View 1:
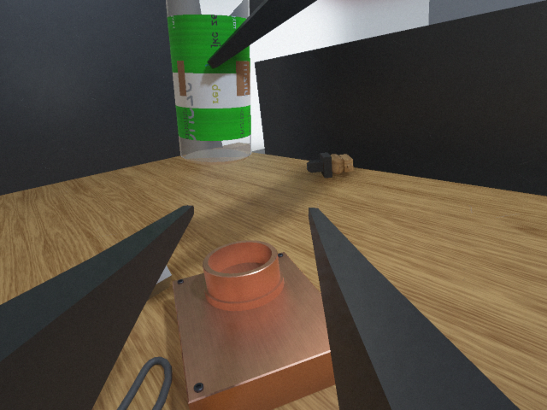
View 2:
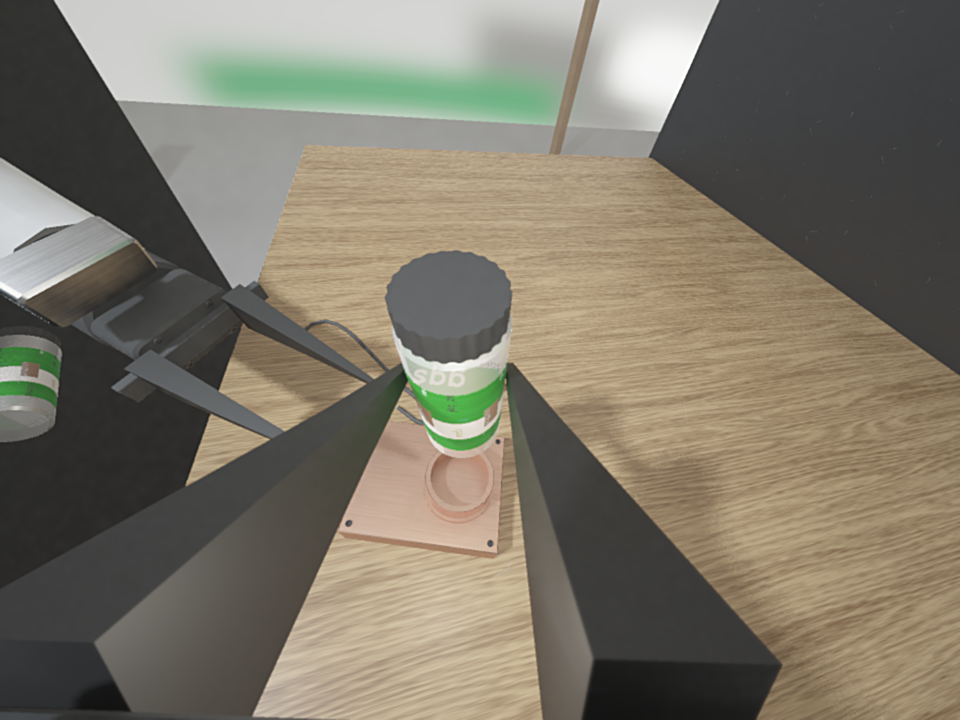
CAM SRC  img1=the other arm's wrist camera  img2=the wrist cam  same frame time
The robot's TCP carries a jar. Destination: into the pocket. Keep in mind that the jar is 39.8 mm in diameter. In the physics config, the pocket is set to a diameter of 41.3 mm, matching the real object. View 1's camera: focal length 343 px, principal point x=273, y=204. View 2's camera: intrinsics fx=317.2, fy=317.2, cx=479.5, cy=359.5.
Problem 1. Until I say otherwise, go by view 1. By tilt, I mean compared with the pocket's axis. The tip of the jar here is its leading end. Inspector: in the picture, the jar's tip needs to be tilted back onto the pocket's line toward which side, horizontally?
Right

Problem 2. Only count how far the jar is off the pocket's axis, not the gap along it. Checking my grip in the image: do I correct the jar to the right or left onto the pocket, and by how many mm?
Right, 4 mm

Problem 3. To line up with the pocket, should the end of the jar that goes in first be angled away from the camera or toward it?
toward

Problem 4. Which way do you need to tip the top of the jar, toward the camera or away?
away

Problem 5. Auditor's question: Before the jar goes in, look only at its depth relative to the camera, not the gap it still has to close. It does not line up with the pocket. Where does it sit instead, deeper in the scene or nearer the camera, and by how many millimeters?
Nearer the camera, 3 mm
